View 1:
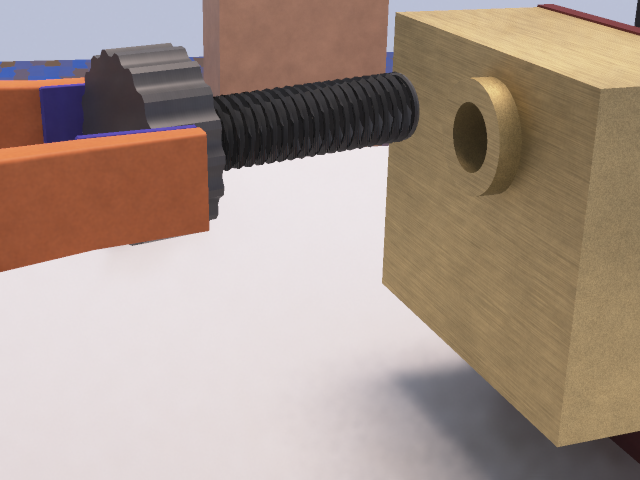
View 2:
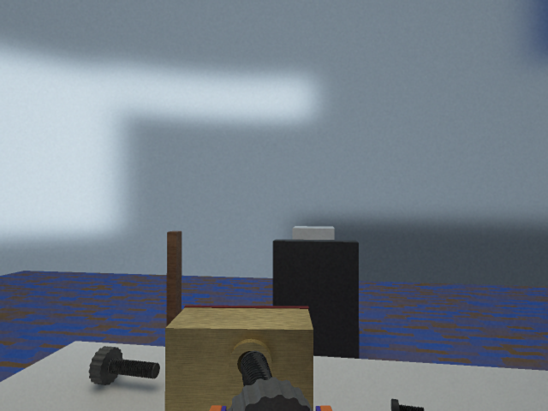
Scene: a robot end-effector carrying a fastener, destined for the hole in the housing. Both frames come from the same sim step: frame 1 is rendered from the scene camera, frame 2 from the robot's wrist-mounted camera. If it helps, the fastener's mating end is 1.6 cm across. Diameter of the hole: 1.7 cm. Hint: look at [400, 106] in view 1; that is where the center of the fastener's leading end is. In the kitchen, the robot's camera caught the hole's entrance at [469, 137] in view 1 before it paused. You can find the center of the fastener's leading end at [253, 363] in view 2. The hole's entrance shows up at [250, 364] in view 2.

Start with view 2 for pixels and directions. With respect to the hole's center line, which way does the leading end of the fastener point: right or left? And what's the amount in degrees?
11° left

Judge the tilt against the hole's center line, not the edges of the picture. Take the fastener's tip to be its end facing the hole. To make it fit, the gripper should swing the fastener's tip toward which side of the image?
Right

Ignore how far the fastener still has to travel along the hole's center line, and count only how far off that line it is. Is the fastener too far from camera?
No

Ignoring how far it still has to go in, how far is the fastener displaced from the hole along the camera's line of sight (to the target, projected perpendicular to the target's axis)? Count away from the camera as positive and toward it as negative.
-10.4 mm
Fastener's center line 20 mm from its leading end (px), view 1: [325, 117]
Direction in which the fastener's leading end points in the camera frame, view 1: [0.85, -0.19, 0.50]
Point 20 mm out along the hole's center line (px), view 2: [247, 379]
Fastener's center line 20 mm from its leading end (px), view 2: [257, 380]
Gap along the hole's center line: 20.6 mm
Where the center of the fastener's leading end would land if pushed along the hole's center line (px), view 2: [256, 349]
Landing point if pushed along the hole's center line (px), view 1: [480, 100]

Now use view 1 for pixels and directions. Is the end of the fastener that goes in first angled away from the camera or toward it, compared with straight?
away
